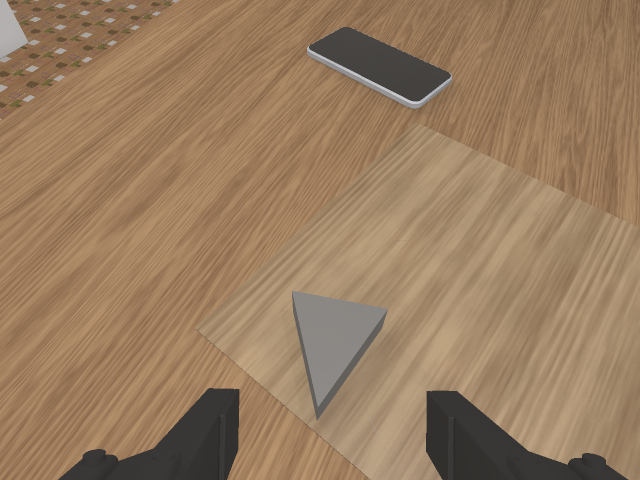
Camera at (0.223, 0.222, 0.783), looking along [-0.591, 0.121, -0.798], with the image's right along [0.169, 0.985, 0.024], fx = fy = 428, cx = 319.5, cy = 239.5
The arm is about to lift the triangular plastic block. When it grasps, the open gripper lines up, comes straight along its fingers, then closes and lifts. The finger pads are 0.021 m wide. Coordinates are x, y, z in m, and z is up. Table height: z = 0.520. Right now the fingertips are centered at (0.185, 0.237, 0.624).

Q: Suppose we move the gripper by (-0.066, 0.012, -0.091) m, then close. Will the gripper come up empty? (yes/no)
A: no
